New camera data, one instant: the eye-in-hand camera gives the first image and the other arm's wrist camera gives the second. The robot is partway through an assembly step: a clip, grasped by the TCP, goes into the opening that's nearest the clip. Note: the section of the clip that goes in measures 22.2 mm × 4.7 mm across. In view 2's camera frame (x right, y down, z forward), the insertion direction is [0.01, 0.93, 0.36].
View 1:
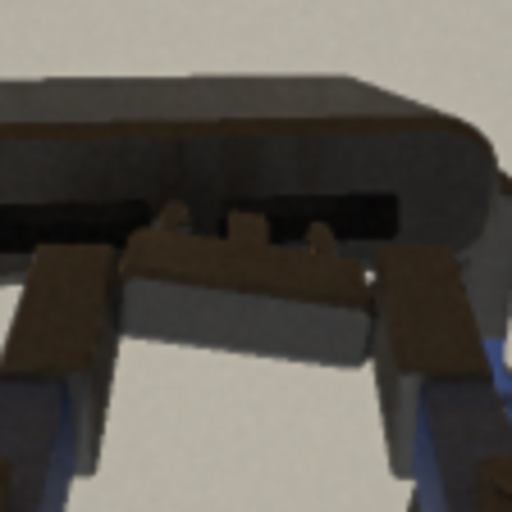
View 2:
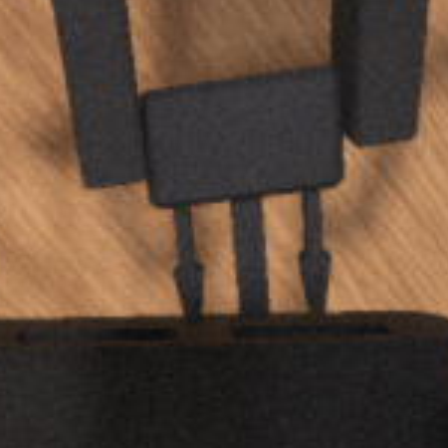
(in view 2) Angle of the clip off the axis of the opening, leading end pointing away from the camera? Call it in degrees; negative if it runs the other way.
+5.7
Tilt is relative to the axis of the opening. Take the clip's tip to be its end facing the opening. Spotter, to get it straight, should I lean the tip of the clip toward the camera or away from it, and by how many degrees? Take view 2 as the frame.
Toward the camera, 5.7°
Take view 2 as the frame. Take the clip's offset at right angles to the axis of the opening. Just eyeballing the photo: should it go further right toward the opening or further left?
It should go further right.
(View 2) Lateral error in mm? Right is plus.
-8.3 mm
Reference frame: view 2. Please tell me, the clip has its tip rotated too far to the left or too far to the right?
Too far to the right.
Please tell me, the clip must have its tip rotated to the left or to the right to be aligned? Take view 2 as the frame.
To the left.
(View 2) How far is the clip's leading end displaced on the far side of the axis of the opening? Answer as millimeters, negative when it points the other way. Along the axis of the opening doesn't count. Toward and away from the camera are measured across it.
-2.8
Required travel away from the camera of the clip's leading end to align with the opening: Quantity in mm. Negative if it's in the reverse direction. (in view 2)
+2.8
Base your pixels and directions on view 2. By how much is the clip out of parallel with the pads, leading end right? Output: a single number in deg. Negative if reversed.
0.0
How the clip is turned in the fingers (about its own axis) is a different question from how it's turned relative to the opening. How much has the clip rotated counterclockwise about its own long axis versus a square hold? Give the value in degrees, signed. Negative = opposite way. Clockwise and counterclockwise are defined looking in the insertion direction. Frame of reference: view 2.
-8.5
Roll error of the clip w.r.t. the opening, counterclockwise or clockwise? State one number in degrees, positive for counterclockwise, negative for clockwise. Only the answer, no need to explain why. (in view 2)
-8.9
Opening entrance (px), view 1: (309, 218)
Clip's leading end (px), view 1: (245, 230)
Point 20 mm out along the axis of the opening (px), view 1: (343, 255)
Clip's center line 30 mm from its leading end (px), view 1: (244, 313)
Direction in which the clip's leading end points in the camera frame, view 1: [-0.01, -0.29, 0.96]
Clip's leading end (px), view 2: (254, 314)
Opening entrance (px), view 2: (310, 330)
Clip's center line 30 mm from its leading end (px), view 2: (237, 98)
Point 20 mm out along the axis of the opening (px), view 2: (321, 193)
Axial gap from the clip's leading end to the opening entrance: 2.8 mm
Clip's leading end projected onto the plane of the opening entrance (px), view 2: (253, 332)
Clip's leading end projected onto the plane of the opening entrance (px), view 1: (242, 225)
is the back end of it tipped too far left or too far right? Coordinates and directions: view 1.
left
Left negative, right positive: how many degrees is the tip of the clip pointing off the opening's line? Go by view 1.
7.9°
